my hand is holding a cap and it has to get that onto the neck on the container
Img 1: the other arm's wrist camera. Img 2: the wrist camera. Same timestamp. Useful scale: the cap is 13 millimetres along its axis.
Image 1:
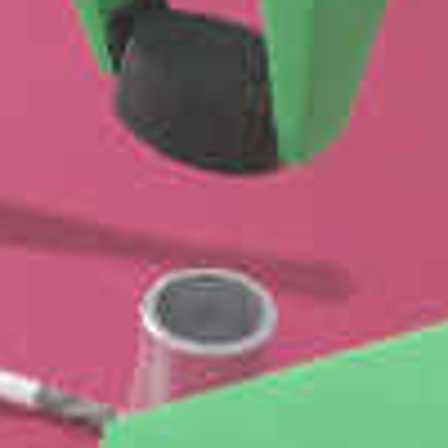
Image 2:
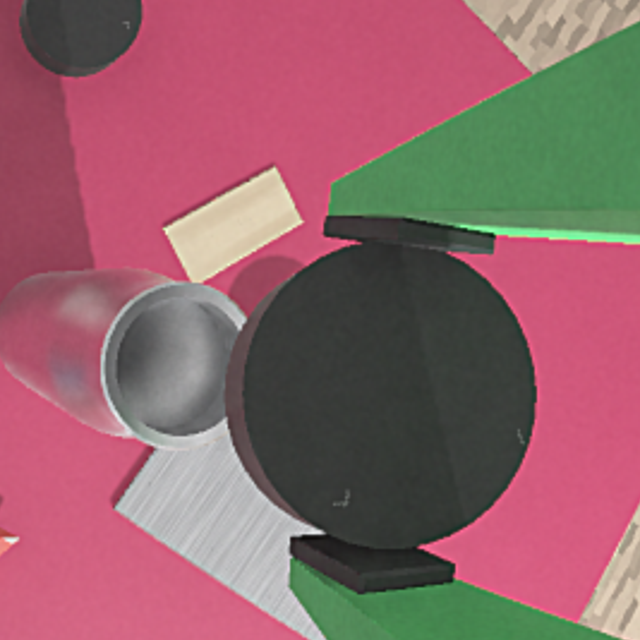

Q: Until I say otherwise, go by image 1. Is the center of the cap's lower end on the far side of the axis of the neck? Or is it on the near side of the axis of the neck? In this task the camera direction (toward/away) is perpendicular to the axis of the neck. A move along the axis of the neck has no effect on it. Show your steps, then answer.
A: Image 1: leading end at (203, 124), neck at (209, 308)
Image 2: leading end at (361, 396), neck at (183, 366)
Let g be the gap along the axis, d the offset away from image 1's camera, and s the offset to the right in image 1
s ≈ -3.8 mm
In image 1 it looks 31.3 mm out along the axis: 0.77 g + 0.64 d + 0.01 s = 31.3
In image 2 it looks 20.7 mm out along the axis: 0.32 g - 0.62 d - 0.72 s = 20.7
Solving: g = 45.3 mm, d = -5.6 mm
So: near side
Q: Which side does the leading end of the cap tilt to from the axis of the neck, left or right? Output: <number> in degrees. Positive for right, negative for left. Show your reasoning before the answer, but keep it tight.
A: Leading end at (203, 124)
10 mm back along its center line: (220, 73)
If it were straight, that would be at (206, 73)
The difference has a component of 13.7 px right
At about 5.99 px/mm, that's 13.7 / 5.99 = 2.3 mm
Its tail end leans asin(2.3 / 10) = 13° that way, so its leading end points left
So: -13
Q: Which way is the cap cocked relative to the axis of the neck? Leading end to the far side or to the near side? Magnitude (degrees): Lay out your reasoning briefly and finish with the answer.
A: If it were straight, the cap would be seen about 57° from end-on
It's seen about 63° from end-on
Its tail end leans 63 - 57 = 6° to the far side, so its leading end points to the near side
So: near side, 6 degrees
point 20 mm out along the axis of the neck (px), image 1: (216, 226)
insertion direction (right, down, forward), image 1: [-0.10, 0.71, 0.69]
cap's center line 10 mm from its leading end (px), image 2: (388, 394)
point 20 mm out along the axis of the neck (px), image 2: (228, 378)
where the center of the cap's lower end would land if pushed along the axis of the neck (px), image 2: (223, 366)
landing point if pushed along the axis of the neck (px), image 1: (188, 325)
